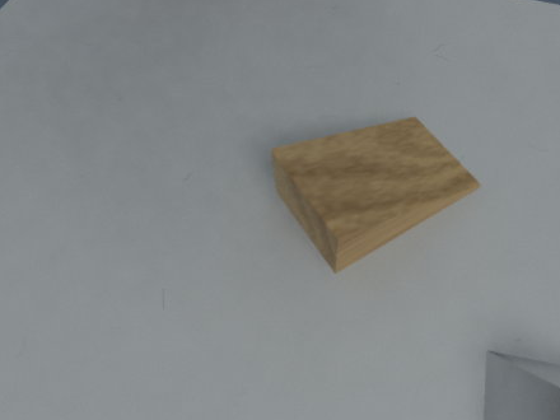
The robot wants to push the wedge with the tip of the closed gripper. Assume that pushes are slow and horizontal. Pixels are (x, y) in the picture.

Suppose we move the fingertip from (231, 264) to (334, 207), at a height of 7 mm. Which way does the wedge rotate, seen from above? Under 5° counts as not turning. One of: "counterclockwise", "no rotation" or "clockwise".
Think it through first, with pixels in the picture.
In the picture, it goes mostly right.
The center of mass is at (360, 188). Projected to the push's height, it's at (359, 193).
The push's line passes through the center of mass.
Pushing right, through the center of mass, slides it with almost no turn.
Answer: no rotation
